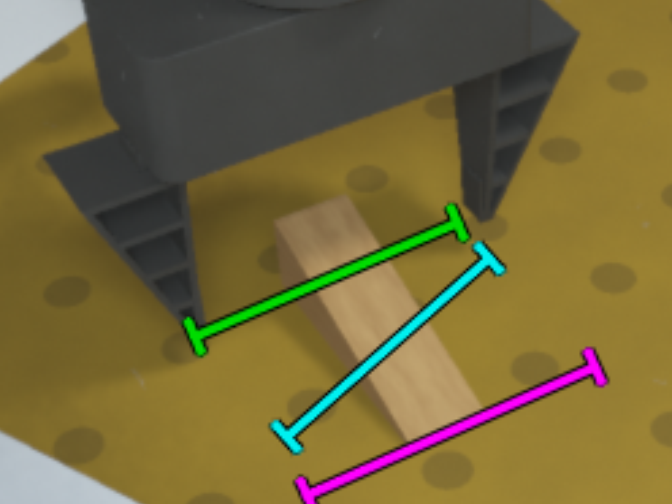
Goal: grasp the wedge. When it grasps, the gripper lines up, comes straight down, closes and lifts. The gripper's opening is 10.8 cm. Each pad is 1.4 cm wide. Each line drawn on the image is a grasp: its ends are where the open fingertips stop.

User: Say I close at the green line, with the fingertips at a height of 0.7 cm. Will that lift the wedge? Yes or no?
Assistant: Yes
